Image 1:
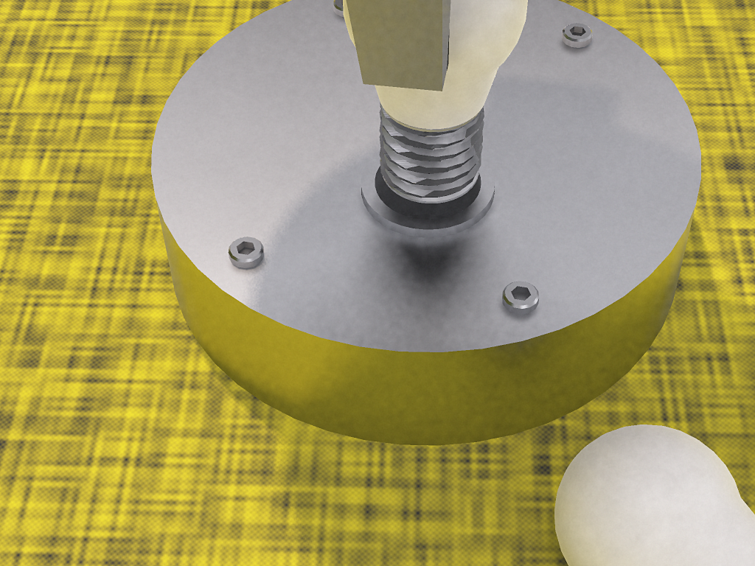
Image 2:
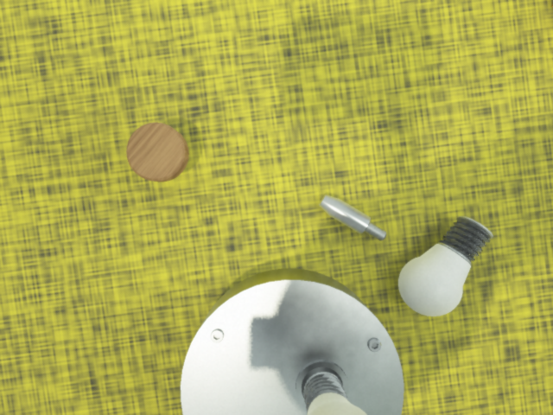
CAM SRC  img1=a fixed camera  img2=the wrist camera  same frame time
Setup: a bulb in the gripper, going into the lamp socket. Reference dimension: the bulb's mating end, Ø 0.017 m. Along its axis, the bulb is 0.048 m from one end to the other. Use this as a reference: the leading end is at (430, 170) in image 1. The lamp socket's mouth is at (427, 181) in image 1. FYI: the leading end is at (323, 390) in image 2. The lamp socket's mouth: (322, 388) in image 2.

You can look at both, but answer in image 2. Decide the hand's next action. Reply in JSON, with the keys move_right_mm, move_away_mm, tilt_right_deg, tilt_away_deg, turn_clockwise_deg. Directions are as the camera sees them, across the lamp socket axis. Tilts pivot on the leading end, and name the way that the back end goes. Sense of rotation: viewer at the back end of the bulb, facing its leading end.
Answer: {"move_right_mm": -0.1, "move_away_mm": 0.4, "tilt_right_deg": 0, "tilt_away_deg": 0, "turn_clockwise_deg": 0}
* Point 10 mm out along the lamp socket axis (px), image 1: (428, 137)
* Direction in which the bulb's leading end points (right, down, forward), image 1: [0.01, 0.66, 0.75]
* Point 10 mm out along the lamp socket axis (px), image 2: (326, 401)
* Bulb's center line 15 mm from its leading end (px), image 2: (329, 412)
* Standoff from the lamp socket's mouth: 2.6 mm
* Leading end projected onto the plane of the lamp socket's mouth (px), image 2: (322, 387)
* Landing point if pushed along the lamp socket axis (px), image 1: (430, 181)
